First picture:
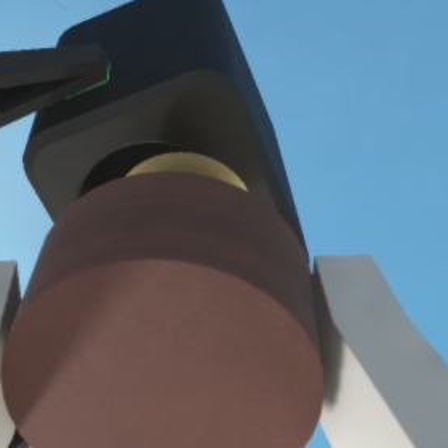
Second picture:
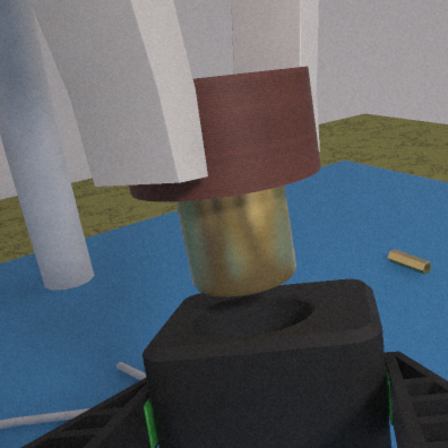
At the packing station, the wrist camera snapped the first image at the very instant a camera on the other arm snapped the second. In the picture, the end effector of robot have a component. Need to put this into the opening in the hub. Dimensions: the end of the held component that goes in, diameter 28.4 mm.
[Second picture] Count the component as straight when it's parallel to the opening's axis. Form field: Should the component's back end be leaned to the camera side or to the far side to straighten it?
The back end should be leaned 5° to the far side.
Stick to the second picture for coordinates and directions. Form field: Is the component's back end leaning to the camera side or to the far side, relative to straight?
The back end leans 5° to the camera side.
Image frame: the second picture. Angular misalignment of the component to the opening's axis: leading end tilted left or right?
Right
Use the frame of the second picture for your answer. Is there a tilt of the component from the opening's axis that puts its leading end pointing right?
Yes
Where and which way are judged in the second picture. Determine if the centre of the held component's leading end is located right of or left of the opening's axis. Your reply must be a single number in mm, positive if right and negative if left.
-0.4
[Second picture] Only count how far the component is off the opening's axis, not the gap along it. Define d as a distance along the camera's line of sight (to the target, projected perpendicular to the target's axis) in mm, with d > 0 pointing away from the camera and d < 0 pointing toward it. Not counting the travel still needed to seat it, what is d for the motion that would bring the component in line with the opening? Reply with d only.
-7.9
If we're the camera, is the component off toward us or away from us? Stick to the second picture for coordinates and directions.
away from us
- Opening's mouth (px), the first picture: [152, 211]
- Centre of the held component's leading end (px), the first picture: [183, 211]
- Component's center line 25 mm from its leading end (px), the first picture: [174, 283]
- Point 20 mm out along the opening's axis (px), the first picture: [151, 263]
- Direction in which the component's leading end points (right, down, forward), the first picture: [0.05, -0.51, 0.86]
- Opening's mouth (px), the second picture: [252, 313]
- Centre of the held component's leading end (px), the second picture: [246, 277]
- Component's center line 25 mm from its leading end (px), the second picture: [230, 188]
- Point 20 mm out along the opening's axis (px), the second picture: [242, 240]
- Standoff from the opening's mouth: 8.1 mm
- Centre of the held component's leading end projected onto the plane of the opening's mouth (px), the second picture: [249, 304]
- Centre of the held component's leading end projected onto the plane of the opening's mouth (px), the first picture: [182, 192]
